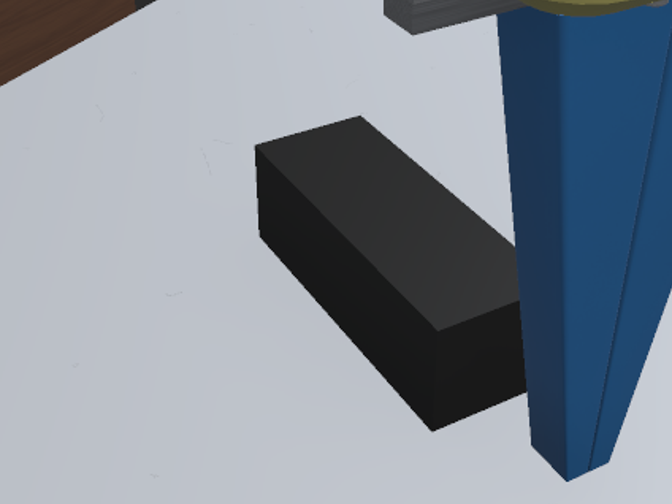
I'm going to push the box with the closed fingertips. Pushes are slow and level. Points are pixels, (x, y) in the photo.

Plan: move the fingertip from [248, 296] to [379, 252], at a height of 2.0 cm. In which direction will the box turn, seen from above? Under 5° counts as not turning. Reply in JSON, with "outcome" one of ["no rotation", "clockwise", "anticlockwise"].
{"outcome": "no rotation"}
